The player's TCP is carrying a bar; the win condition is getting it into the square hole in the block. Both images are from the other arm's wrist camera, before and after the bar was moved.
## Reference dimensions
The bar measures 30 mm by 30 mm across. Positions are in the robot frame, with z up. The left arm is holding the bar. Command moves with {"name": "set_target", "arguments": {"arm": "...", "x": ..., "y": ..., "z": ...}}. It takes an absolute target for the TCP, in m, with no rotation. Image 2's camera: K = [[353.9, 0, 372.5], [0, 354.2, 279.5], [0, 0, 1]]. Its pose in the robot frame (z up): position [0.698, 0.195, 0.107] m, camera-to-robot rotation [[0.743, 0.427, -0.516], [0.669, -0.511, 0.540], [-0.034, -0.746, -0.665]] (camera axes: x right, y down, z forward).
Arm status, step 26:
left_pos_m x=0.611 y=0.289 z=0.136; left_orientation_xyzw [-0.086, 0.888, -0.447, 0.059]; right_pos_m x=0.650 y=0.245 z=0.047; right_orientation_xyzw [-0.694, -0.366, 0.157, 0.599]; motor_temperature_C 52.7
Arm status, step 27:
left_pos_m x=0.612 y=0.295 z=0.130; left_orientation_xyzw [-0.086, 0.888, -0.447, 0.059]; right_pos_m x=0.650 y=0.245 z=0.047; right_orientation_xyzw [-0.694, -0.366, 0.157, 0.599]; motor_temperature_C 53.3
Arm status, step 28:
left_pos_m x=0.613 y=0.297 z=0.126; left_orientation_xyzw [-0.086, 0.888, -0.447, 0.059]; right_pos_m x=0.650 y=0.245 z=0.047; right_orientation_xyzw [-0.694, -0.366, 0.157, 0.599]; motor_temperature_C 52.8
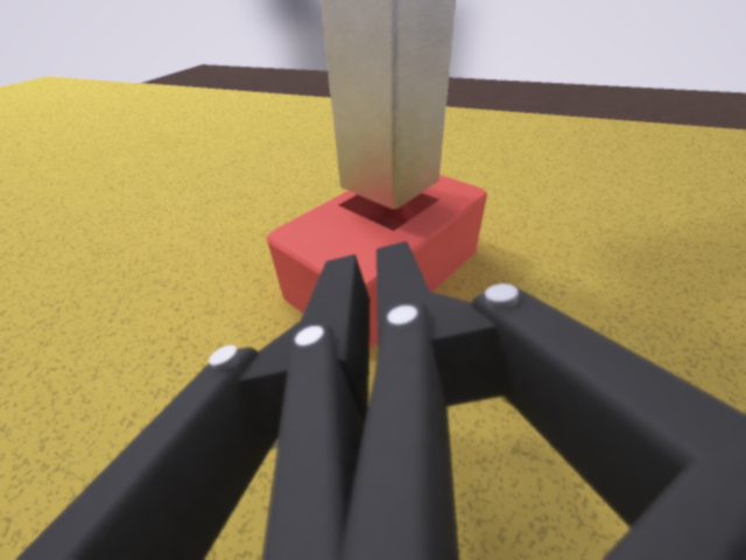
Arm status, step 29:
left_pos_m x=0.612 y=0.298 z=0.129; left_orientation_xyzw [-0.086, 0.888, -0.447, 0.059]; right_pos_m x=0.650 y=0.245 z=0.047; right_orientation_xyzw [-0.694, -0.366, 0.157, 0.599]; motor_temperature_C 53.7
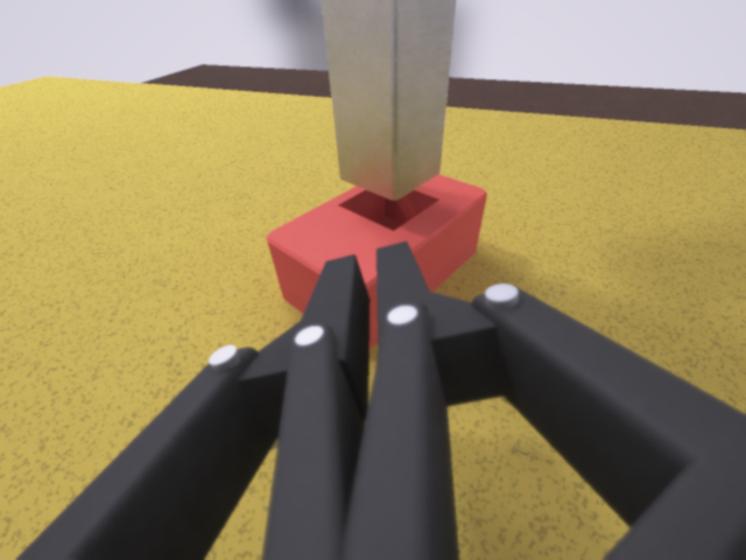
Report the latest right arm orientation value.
[-0.694, -0.366, 0.157, 0.599]

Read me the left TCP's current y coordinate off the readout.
0.298

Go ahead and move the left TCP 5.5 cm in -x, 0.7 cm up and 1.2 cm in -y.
{"name": "set_target", "arguments": {"arm": "left", "x": 0.557, "y": 0.286, "z": 0.136}}
